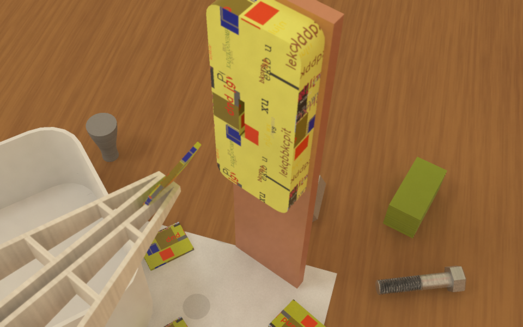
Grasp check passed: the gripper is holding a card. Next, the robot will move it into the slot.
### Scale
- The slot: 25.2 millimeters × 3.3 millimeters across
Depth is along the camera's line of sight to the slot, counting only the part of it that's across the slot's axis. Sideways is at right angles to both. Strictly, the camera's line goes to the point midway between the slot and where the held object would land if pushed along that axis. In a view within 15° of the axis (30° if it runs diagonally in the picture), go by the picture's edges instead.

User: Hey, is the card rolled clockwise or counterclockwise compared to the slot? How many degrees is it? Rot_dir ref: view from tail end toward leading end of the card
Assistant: 24 degrees clockwise
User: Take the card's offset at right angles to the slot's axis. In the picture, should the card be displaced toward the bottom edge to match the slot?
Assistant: Yes
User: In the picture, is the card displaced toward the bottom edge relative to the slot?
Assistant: No
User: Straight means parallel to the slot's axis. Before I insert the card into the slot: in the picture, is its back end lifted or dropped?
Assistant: Dropped
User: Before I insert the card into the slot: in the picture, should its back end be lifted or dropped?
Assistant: Lifted
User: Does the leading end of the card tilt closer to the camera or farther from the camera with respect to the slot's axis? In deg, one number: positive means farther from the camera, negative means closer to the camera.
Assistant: 2
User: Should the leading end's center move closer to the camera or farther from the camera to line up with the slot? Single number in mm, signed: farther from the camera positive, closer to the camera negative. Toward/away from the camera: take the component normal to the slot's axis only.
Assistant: -0.8
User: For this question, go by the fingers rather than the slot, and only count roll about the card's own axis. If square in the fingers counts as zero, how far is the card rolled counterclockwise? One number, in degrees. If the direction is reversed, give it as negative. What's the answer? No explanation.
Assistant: -24
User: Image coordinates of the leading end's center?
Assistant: x=192, y=153
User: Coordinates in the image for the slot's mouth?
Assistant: x=241, y=119
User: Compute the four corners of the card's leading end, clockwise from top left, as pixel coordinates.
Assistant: x=197, y=141, x=201, y=144, x=187, y=164, x=183, y=161
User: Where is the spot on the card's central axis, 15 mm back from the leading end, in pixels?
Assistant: x=170, y=177
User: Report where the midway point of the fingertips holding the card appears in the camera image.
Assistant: x=169, y=181
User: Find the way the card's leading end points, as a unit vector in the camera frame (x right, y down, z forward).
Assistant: [0.54, -0.68, 0.50]
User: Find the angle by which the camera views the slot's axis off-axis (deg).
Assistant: 60
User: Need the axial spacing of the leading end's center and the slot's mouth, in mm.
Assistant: 28.9
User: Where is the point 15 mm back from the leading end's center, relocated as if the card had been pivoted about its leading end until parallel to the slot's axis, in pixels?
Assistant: x=168, y=176
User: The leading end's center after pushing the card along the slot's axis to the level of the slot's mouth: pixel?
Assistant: x=234, y=112
